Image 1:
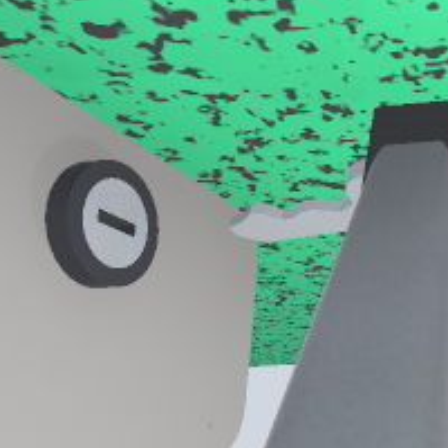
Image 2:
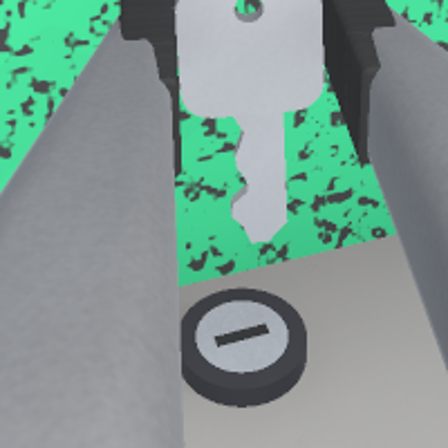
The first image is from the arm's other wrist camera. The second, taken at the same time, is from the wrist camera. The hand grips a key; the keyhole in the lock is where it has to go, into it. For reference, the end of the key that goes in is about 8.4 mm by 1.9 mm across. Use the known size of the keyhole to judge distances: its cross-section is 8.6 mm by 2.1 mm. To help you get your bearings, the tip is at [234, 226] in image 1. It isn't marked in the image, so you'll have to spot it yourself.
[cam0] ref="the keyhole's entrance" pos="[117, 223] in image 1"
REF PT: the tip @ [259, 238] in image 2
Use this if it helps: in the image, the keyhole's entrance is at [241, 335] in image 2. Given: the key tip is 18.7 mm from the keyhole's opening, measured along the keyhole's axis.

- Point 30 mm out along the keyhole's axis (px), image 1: [296, 208]
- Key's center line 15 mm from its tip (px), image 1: [323, 214]
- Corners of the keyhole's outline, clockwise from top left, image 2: [213, 337], [265, 323], [270, 333], [217, 347]
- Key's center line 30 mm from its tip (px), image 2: [250, 54]
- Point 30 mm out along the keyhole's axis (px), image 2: [241, 170]
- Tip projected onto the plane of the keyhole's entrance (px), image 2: [258, 337]
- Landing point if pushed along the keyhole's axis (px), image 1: [125, 235]

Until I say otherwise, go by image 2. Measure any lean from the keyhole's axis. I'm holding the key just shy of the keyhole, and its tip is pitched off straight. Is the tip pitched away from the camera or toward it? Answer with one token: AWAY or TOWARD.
TOWARD

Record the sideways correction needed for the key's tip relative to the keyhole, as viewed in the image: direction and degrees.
Left, 2.7°

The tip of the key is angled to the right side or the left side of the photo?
It is angled to the right side.

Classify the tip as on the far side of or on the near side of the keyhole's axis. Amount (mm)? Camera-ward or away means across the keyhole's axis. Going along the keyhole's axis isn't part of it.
Near side, 0.5 mm

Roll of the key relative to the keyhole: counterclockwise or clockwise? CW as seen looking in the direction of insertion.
Clockwise

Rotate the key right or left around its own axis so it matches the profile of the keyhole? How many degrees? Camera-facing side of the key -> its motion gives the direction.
Right, 13.5°
